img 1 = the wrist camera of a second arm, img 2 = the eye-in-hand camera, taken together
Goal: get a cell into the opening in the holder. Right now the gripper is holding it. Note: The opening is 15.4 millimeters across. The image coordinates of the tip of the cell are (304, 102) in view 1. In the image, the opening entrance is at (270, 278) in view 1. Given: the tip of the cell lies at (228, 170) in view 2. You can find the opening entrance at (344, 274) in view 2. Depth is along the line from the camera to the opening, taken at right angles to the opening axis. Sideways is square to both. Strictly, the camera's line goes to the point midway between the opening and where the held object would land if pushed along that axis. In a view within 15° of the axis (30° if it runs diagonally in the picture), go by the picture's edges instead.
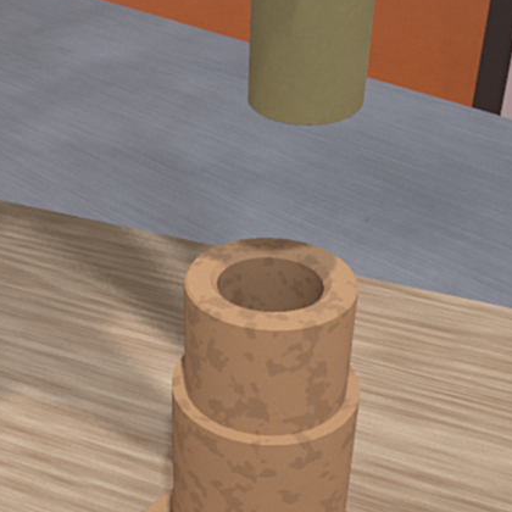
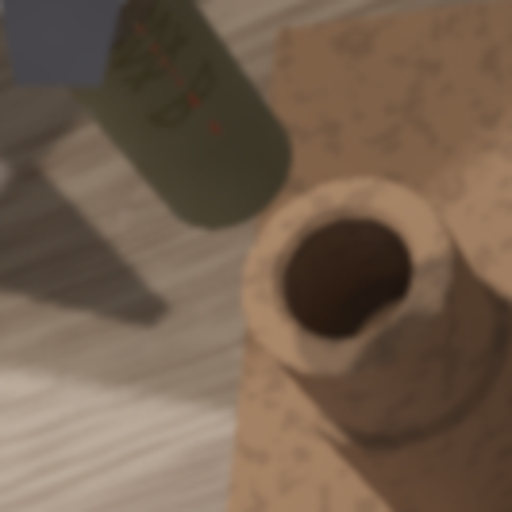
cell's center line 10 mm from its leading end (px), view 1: (310, 24)
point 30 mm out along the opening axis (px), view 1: (281, 78)
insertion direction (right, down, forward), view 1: [0.05, 0.84, 0.54]
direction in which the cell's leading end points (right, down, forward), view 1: [0.06, 0.81, 0.59]
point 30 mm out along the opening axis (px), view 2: (253, 154)
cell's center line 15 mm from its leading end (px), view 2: (169, 95)
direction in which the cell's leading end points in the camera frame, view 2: [0.49, 0.43, 0.76]
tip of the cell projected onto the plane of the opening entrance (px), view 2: (313, 278)
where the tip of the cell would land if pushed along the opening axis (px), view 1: (291, 287)
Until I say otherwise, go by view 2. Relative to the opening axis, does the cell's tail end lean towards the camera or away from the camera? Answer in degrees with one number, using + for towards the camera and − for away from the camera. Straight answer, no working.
-3
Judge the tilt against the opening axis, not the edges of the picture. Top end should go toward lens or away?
toward
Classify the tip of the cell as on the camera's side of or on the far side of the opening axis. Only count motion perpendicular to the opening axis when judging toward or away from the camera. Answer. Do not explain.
far side
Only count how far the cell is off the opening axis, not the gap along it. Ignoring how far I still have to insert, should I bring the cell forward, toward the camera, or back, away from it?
I should bring it forward.
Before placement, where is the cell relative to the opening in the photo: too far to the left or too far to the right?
It's too far to the left.
